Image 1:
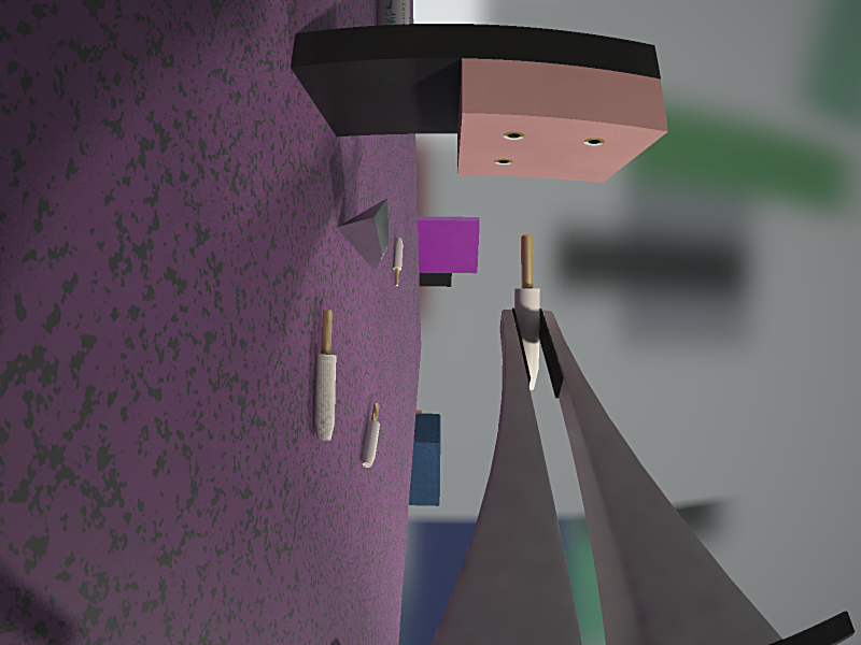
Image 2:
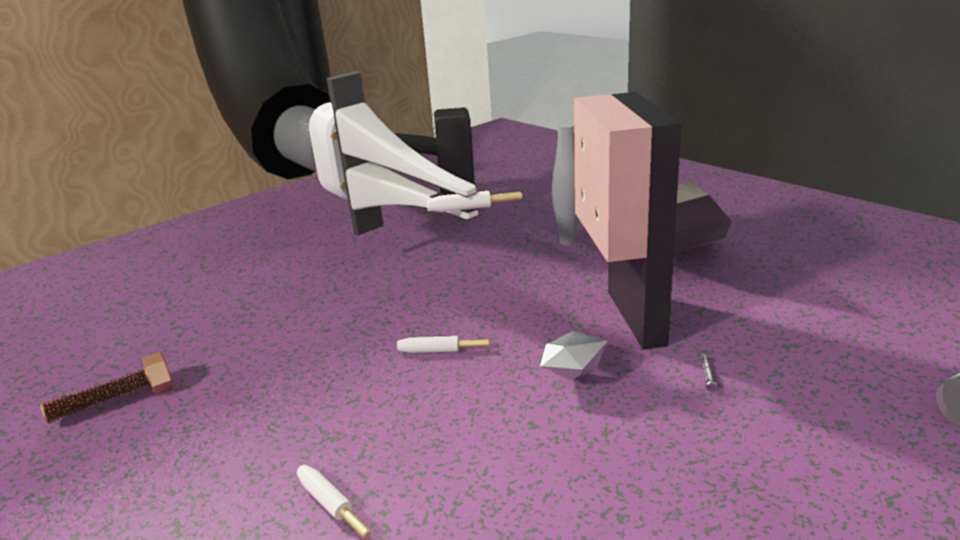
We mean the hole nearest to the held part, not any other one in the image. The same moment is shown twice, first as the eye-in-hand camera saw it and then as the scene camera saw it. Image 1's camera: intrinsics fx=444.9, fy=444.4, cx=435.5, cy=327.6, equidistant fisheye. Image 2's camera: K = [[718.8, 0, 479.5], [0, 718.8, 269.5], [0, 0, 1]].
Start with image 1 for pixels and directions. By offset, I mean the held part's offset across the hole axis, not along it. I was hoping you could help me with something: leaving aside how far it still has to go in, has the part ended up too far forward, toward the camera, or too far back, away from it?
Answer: back
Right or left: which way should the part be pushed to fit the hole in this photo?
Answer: It should be pushed to the left.
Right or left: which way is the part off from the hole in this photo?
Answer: It's off to the right.
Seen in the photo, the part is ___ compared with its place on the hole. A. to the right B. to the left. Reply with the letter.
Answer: A
